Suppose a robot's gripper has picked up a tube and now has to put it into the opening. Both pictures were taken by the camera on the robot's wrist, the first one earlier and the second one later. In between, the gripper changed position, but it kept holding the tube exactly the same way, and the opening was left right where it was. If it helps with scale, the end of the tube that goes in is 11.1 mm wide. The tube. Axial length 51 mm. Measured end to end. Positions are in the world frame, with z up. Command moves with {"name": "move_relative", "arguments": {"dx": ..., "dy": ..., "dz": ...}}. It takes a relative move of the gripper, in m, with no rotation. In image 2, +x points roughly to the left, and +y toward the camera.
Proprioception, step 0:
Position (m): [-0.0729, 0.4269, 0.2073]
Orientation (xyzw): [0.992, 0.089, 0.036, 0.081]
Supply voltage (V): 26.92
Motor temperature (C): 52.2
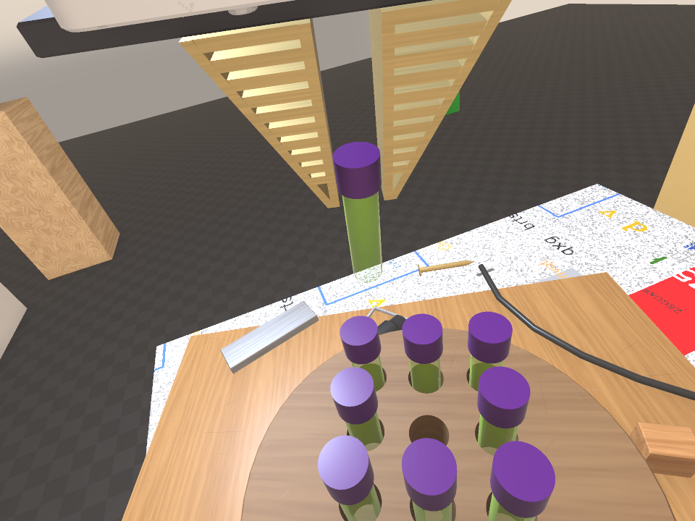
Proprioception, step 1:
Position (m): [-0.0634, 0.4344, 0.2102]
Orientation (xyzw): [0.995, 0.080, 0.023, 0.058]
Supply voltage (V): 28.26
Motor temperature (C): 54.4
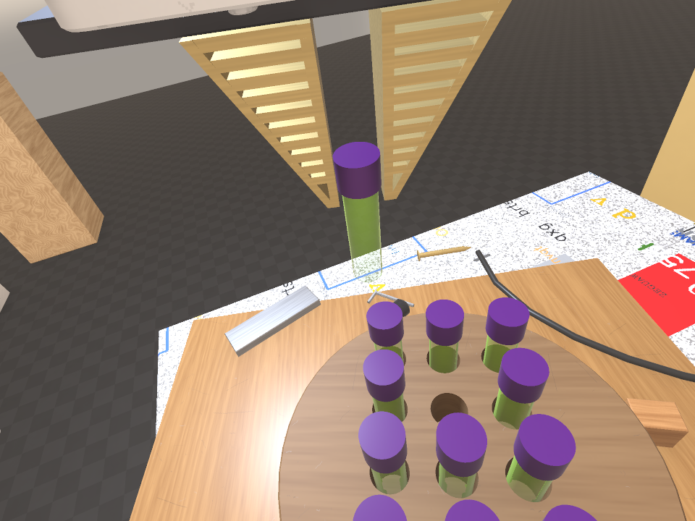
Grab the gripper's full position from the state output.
[-0.0634, 0.4344, 0.2102]
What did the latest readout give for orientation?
[0.995, 0.080, 0.023, 0.058]
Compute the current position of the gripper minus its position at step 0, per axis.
[0.0095, 0.0075, 0.0029]
